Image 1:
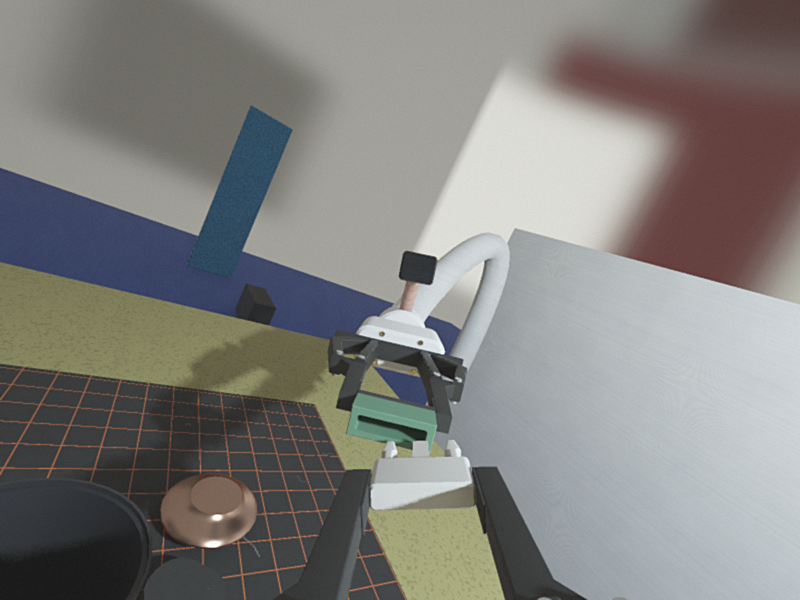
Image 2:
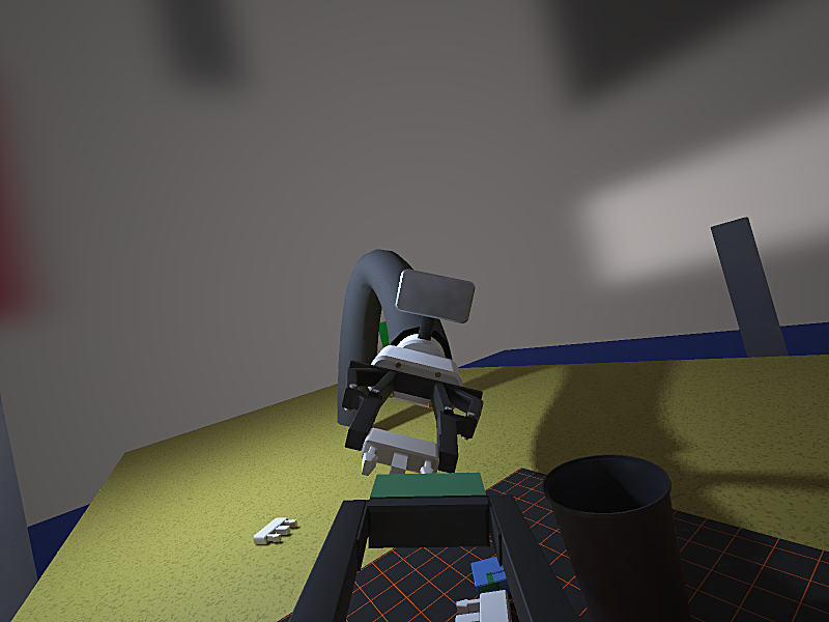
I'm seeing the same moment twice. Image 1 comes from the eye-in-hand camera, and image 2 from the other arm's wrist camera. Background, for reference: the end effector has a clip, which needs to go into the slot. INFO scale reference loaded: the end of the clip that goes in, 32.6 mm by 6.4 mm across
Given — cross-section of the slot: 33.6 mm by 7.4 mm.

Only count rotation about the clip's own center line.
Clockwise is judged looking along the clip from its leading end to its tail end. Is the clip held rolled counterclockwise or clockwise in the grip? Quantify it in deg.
0°
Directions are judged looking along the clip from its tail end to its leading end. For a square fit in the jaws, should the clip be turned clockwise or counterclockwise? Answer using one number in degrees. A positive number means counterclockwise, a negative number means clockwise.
0
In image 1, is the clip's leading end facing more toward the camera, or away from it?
Away
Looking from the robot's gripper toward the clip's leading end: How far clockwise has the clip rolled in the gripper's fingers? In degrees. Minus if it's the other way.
0
